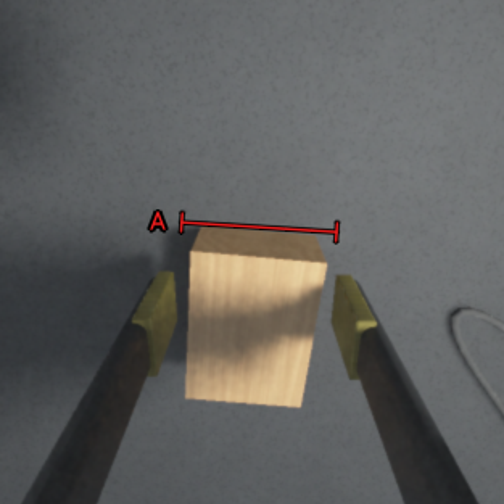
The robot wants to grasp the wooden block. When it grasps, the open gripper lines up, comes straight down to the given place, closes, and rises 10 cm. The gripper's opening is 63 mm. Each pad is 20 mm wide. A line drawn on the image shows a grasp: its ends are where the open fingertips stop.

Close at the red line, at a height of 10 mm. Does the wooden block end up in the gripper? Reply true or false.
true
